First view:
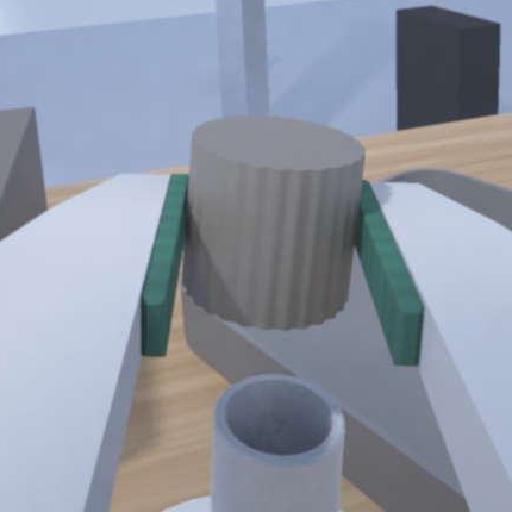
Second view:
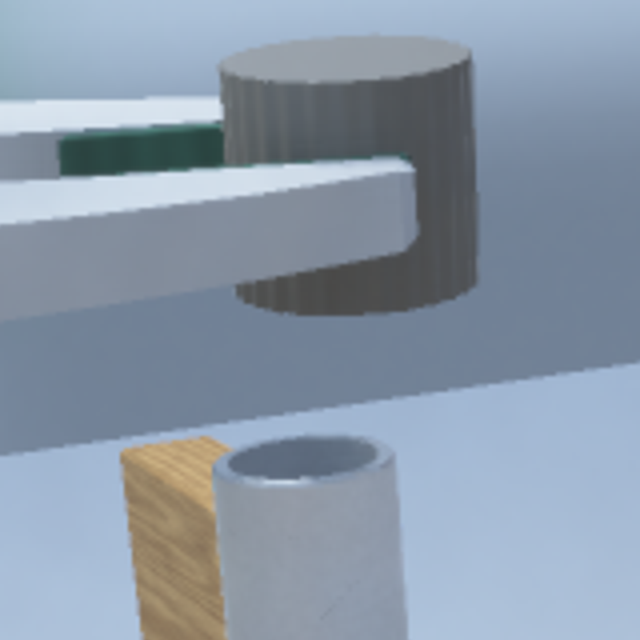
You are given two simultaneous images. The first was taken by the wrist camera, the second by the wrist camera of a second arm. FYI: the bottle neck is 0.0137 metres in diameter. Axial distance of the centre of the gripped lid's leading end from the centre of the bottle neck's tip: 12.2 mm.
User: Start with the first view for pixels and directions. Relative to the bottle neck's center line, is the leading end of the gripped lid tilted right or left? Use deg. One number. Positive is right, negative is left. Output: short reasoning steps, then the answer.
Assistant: Leading end at (264, 283)
10 mm back along its center line: (272, 195)
If it were straight, that would be at (268, 196)
The difference has a component of 4.5 px right
At about 9.57 px/mm, that's 4.5 / 9.57 = 0.5 mm
Its rear end leans asin(0.5 / 10) = 3° that way, so its leading end points left
=> -3
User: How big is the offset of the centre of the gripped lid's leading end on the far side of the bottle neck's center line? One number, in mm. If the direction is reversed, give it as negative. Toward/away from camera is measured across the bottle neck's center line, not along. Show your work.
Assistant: The first view: leading end at (264, 283), bottle neck at (278, 414)
The second view: leading end at (356, 283), bottle neck at (303, 458)
Let g be the gap along the axis, d the offset away from the first view's camera, and s the offset to the right in the first view
s ≈ -2.1 mm
In the first view it looks 12.5 mm out along the axis: 0.78 g + 0.62 d + 0.01 s = 12.5
In the second view it looks 4.9 mm across the axis (right is positive): 1.0 d - 0.09 s = 4.9
Solving: g = 12.3 mm, d = 4.7 mm
=> +4.7
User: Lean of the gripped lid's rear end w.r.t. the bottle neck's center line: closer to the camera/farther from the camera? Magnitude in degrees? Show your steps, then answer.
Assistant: If it were straight, the gripped lid would be seen about 60° from end-on
It's seen about 62° from end-on
Its rear end leans 62 - 60 = 2° farther from the camera, so its leading end points closer to the camera
=> Farther, 2 degrees
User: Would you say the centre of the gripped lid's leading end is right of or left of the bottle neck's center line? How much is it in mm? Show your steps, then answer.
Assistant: Leading end at (264, 283), bottle neck at (278, 414)
Gap along the axis ≈ 12.2 mm
Pushed straight on, it lands at (260, 383)
Its miss has a component of 19.9 px left
Scale that way ≈ 9.32 px/mm
Offset = 19.9 / 9.32 = 2.1 mm
=> Left, 2.1 mm
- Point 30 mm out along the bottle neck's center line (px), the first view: (292, 141)
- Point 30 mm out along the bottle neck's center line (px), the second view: (268, 41)
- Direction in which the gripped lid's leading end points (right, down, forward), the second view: [0.05, 0.91, 0.42]
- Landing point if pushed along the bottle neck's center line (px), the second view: (368, 446)
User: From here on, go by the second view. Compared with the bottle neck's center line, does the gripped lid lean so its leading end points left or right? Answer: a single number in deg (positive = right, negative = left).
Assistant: -1
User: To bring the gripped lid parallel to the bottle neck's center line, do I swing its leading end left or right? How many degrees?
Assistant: Right, 1 degree
